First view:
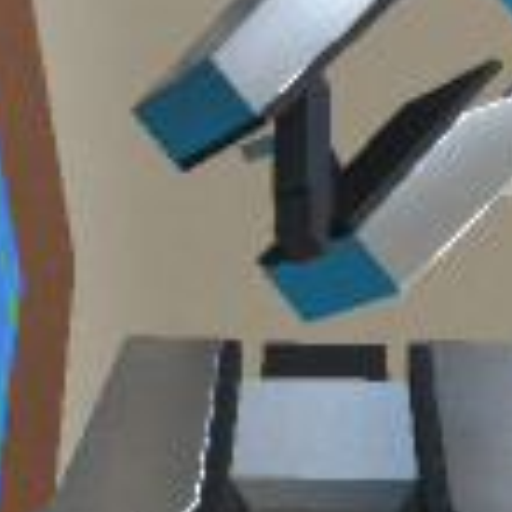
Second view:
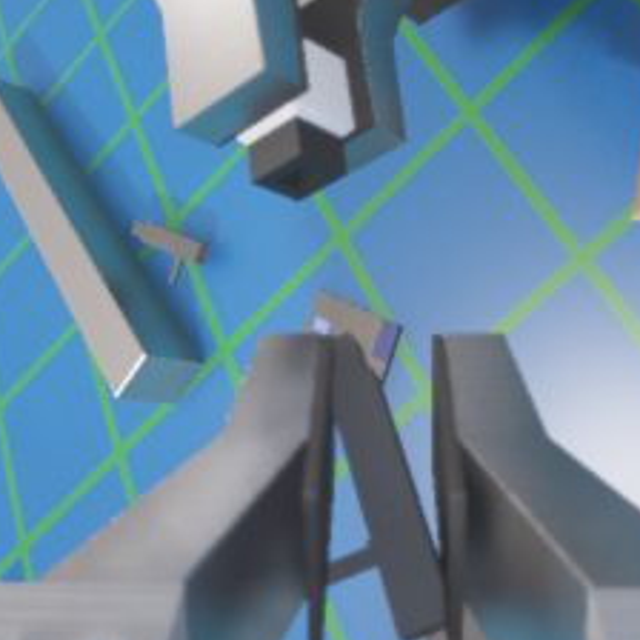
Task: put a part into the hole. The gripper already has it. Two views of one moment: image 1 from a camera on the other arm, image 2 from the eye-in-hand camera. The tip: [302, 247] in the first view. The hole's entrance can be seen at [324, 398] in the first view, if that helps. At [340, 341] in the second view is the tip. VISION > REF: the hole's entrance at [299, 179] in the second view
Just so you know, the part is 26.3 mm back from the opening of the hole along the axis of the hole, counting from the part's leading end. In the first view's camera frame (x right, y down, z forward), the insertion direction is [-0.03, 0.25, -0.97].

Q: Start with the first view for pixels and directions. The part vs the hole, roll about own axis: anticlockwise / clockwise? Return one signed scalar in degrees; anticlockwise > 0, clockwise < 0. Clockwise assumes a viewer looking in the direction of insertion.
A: -26
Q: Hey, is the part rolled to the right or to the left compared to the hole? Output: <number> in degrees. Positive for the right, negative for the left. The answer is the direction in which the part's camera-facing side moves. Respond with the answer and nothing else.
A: -26
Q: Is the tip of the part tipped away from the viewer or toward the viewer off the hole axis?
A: Away
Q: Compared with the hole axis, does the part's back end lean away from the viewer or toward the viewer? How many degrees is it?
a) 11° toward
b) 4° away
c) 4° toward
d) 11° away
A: a
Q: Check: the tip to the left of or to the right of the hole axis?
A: Left
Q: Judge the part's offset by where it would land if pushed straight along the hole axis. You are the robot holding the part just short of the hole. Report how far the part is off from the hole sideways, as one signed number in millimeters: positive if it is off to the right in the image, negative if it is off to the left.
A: -2.5 mm
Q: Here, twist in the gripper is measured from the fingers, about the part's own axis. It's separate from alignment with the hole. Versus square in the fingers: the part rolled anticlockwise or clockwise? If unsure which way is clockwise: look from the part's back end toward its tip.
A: Anticlockwise
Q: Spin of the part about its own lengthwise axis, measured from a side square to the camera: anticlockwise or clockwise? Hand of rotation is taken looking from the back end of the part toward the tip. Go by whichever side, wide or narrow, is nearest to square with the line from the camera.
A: Clockwise
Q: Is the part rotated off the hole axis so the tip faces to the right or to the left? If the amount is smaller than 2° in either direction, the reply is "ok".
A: ok
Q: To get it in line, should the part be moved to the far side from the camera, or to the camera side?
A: To the far side from the camera, 2.0 mm.
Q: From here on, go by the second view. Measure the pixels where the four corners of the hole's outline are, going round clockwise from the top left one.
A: [276, 181], [299, 167], [322, 177], [299, 190]
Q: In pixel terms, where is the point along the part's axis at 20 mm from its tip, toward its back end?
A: [384, 482]
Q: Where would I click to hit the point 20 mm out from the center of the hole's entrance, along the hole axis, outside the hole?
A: [313, 299]
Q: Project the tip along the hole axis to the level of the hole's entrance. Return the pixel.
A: [319, 178]
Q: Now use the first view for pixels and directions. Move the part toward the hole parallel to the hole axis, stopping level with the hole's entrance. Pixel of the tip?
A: [296, 377]
